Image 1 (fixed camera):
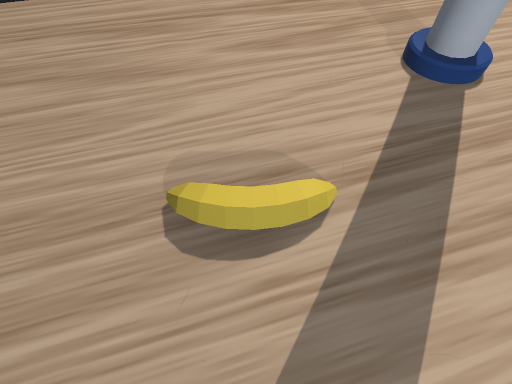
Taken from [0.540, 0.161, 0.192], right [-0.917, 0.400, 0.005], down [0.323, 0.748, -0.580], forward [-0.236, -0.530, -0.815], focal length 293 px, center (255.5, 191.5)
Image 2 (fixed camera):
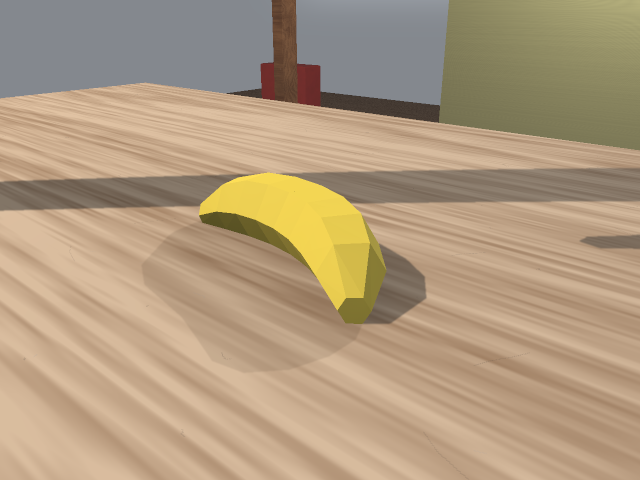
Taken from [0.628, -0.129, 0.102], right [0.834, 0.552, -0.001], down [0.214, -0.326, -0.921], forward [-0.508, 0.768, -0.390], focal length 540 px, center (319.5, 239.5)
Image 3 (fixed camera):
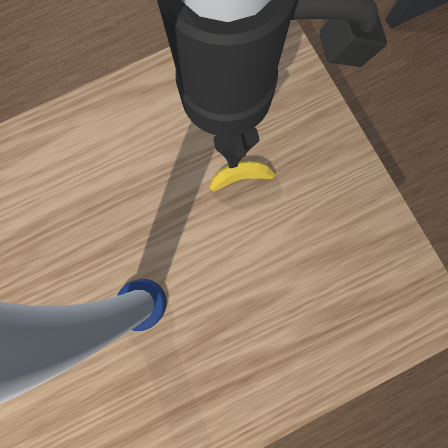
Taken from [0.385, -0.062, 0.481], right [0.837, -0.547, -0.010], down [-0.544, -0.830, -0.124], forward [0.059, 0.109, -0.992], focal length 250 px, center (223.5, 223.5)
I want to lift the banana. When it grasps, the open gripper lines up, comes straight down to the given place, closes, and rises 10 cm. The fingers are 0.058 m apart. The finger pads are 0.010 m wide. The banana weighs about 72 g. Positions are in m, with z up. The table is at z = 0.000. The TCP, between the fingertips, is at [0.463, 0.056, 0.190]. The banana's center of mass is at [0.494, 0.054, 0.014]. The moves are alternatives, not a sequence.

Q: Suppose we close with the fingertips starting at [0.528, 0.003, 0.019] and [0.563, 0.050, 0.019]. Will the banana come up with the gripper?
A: No

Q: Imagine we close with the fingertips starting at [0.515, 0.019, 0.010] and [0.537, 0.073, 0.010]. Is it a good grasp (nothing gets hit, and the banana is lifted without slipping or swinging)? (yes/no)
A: yes

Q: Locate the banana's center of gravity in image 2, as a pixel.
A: [296, 224]
